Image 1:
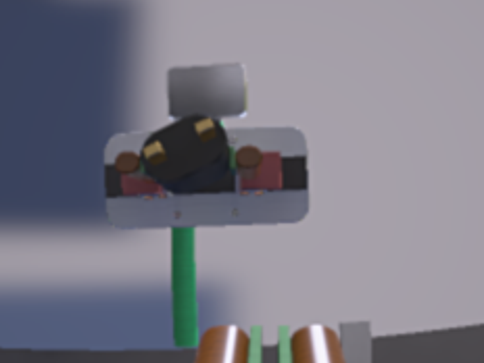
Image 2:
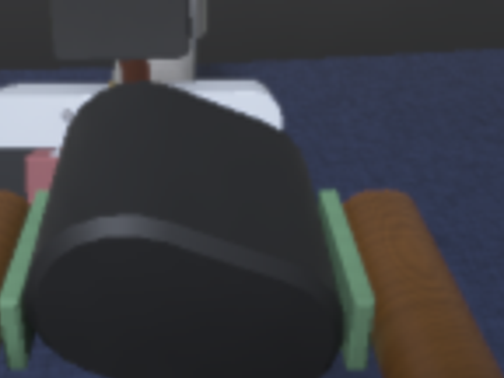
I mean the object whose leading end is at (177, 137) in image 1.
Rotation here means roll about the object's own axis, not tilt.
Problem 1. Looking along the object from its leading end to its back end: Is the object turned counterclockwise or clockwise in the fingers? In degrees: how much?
23° counterclockwise

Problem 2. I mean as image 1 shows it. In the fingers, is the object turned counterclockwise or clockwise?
counterclockwise

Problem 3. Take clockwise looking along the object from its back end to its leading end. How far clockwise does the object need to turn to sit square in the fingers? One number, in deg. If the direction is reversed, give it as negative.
-23

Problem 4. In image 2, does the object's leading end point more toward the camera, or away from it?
away
